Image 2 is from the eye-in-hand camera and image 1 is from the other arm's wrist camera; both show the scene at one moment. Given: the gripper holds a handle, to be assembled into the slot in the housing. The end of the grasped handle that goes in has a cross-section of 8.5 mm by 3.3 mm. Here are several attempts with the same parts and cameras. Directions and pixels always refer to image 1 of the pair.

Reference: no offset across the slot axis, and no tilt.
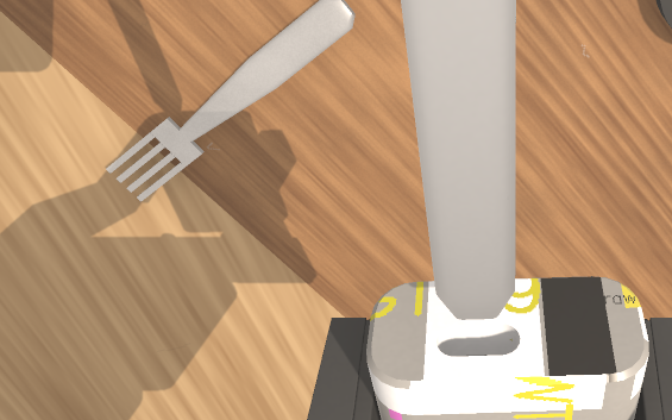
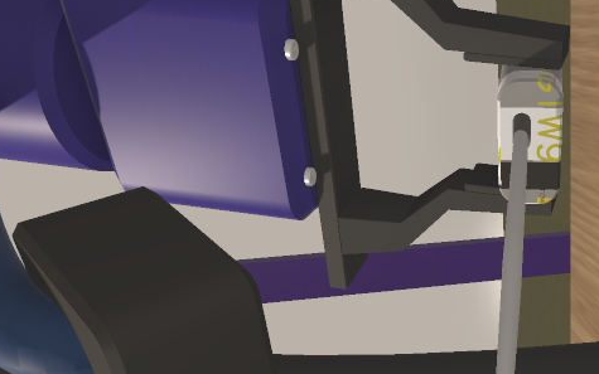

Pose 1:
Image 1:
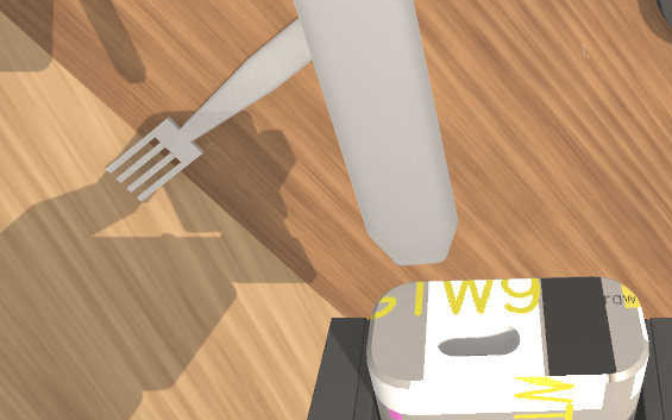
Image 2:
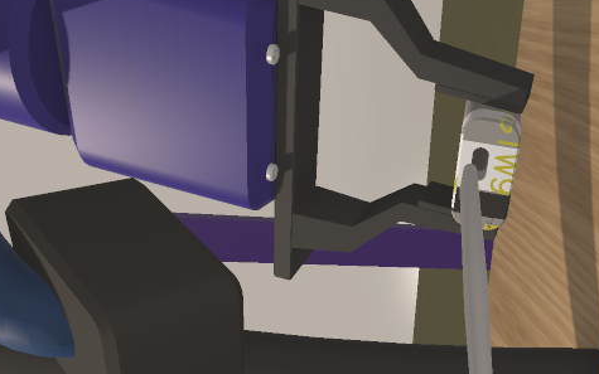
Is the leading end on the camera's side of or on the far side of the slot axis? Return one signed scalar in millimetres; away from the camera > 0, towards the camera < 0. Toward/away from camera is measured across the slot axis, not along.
-2.3
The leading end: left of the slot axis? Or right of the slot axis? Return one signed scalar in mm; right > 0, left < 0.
-5.2
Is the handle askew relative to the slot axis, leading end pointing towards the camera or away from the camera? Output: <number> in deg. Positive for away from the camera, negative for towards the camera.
-5
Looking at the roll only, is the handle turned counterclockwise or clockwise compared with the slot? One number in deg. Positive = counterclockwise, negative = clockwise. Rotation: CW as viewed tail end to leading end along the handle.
-2
